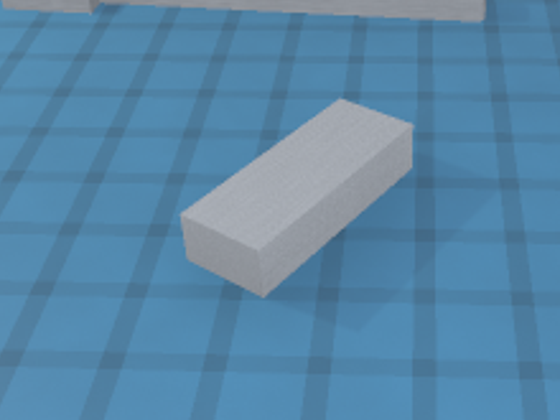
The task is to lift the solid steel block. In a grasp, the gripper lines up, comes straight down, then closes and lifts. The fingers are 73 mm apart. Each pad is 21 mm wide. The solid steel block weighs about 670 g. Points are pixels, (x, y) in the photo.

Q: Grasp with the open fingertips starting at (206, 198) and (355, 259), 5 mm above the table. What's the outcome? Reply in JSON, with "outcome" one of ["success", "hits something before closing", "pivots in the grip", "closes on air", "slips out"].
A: {"outcome": "success"}
